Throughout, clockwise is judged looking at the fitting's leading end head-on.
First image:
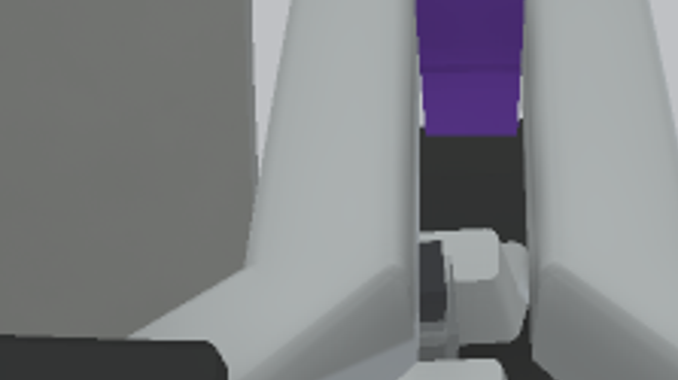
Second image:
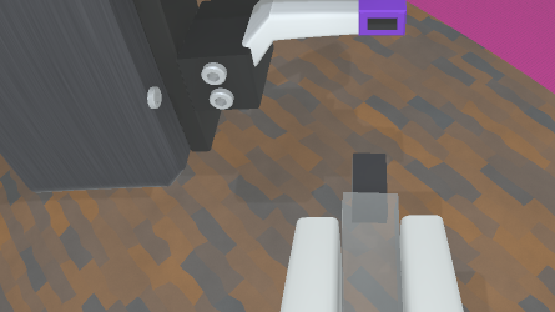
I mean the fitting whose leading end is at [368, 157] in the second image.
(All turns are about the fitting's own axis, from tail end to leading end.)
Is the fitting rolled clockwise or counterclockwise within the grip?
Counterclockwise
